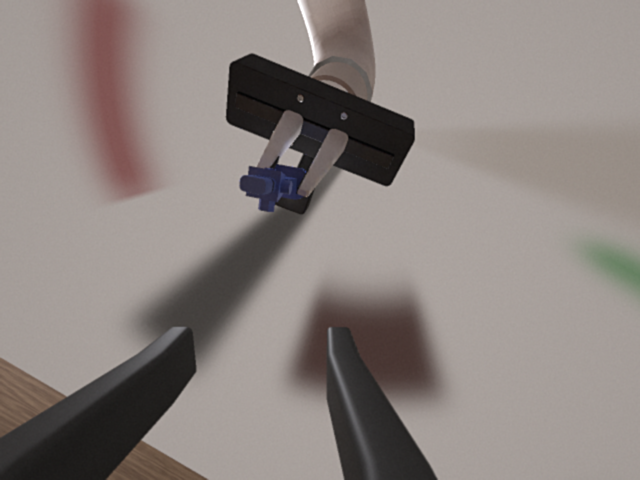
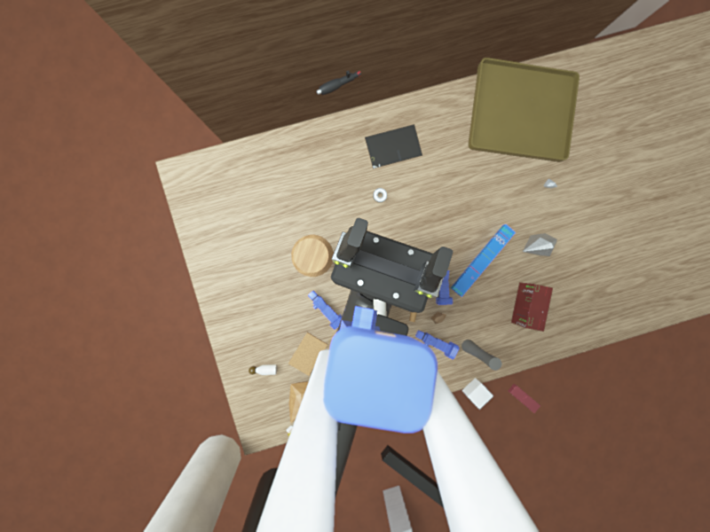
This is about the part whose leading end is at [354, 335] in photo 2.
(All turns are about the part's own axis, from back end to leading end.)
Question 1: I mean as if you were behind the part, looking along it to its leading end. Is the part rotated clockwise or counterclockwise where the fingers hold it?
clockwise
